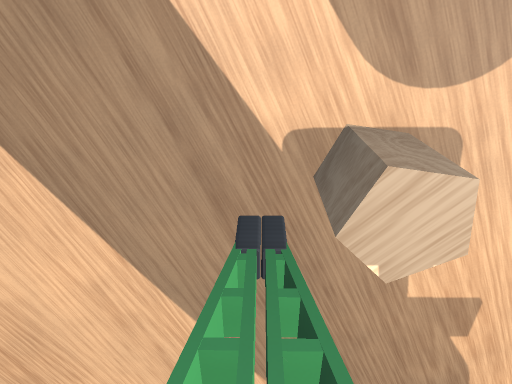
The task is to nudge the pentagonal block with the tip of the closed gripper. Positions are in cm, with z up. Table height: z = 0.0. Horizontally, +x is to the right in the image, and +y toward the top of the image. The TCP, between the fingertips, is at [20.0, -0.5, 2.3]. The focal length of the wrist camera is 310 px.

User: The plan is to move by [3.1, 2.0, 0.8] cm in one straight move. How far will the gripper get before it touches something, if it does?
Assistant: About 1.6 cm
